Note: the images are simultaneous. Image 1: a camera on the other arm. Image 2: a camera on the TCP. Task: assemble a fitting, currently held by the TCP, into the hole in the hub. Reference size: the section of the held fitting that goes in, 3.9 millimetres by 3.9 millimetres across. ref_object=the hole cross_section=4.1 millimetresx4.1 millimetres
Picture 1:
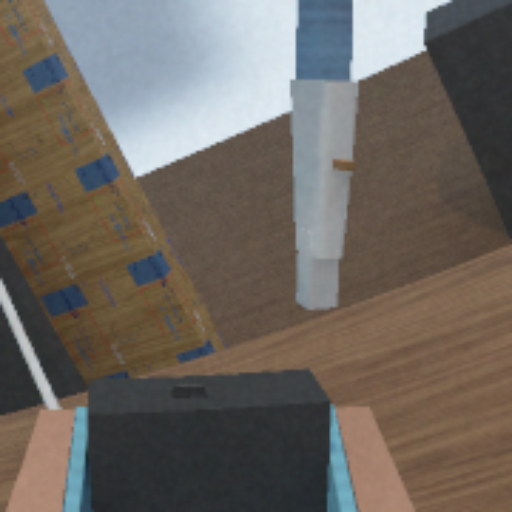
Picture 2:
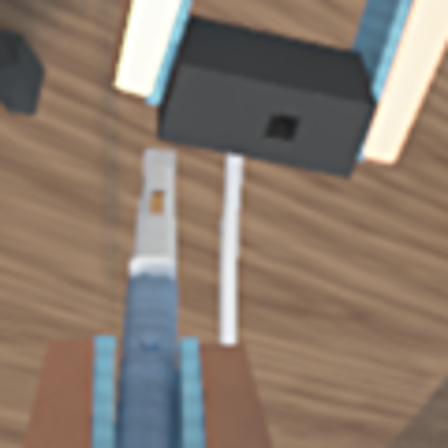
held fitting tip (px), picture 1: [316, 305]
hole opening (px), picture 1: [188, 391]
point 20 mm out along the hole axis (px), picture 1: [185, 231]
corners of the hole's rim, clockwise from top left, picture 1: [170, 386], [204, 385], [207, 396], [172, 397]
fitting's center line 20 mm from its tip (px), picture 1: [322, 146]
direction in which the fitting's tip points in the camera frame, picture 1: [-0.02, 1.00, -0.02]
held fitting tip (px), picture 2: [159, 162]
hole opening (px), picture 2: [281, 128]
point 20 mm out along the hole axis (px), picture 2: [297, 213]
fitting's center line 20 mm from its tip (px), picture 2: [154, 255]
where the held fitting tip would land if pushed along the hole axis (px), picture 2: [158, 125]
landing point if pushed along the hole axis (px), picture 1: [316, 374]
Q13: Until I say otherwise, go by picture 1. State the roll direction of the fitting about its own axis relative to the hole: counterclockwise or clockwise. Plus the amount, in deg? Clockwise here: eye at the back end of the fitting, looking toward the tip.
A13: Can't tell exactly from this view: probably between 8° clockwise and 27° counterclockwise. I'd look again from closer, or from another side.
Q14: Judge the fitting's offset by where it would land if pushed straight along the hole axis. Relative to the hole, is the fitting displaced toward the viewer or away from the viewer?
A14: Away from the viewer
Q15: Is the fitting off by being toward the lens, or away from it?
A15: Away from the lens, 5.9 mm.
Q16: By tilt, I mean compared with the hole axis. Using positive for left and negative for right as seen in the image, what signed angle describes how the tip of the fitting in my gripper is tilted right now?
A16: 2°
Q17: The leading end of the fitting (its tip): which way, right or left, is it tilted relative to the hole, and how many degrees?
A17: Left, 2°
